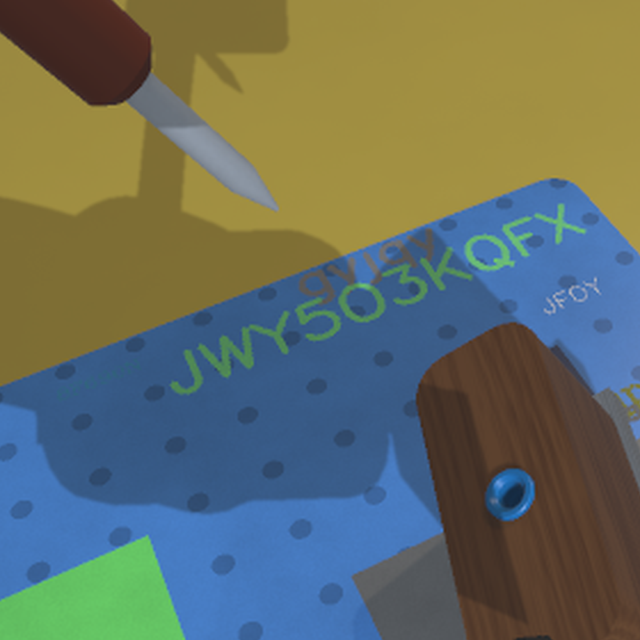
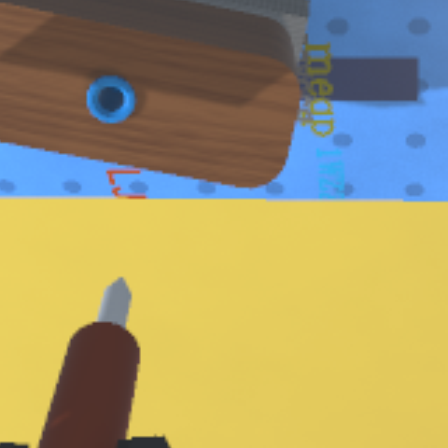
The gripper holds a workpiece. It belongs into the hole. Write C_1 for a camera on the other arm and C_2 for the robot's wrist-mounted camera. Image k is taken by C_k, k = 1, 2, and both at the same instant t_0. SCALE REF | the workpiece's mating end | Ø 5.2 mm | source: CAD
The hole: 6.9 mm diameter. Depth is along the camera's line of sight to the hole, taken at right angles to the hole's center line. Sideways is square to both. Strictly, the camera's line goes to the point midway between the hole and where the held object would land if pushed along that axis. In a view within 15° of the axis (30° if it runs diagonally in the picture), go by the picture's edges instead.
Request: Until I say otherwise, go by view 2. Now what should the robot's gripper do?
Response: Move the workpiece 13.9 mm left and 7.2 mm towards the camera. Then push it straight in.
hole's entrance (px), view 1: [507, 492]
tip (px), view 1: [277, 209]
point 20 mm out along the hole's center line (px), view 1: [462, 458]
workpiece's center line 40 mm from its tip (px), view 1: [52, 11]
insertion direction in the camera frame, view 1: [0.48, 0.39, 0.78]
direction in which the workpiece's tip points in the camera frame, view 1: [0.48, 0.39, 0.78]
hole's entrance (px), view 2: [110, 100]
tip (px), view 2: [121, 278]
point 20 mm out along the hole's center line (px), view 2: [101, 123]
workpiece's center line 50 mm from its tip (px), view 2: [89, 416]
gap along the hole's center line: 85.0 mm
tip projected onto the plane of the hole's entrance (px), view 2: [154, 141]
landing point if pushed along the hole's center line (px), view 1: [527, 430]
